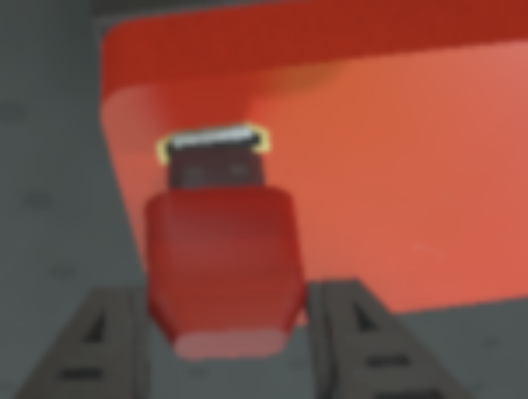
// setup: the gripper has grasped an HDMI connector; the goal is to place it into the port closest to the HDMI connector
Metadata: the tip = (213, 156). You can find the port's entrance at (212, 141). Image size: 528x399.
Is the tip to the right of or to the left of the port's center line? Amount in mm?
0.0 mm
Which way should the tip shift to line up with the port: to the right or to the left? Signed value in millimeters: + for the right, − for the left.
0.0
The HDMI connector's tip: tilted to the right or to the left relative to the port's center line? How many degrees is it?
0 degrees
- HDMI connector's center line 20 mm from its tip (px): (224, 275)
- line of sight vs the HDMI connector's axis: 53 degrees
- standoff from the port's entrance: 1.6 mm
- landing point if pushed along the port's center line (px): (213, 147)
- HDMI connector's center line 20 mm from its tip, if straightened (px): (223, 272)
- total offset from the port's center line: 1.3 mm
